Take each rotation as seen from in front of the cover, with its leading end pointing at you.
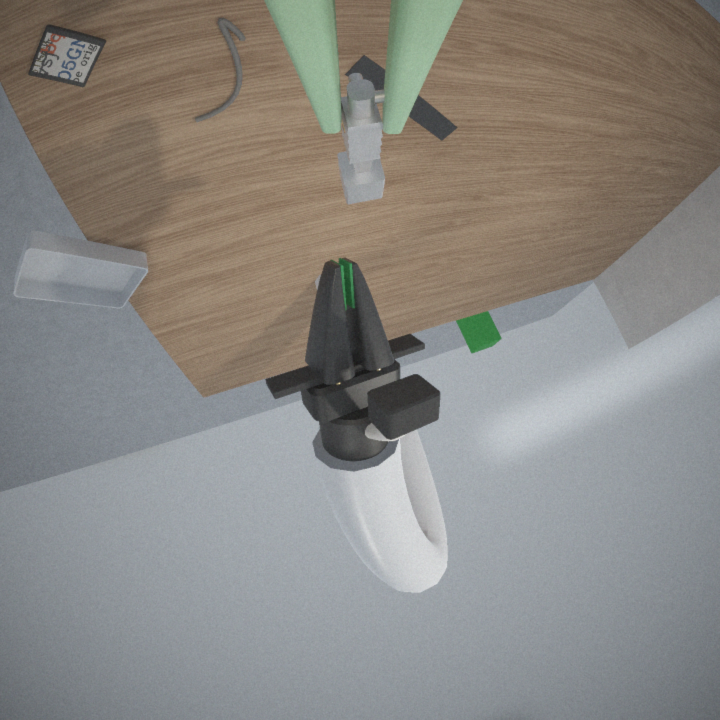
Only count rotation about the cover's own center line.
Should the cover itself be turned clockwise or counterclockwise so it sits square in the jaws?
Counterclockwise
